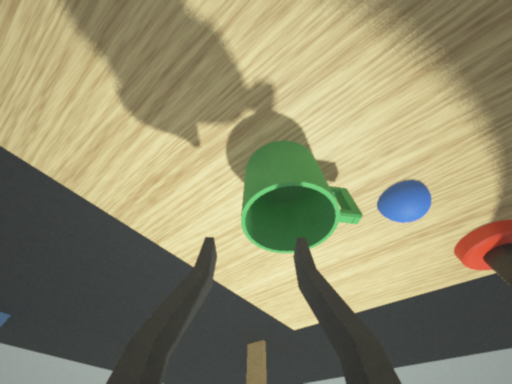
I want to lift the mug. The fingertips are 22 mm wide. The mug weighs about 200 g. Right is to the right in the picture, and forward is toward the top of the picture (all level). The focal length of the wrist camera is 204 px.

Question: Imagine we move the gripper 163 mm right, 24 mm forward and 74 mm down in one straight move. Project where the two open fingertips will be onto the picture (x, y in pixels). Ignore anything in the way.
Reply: (403, 165) and (463, 165)

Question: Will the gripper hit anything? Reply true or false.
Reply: true
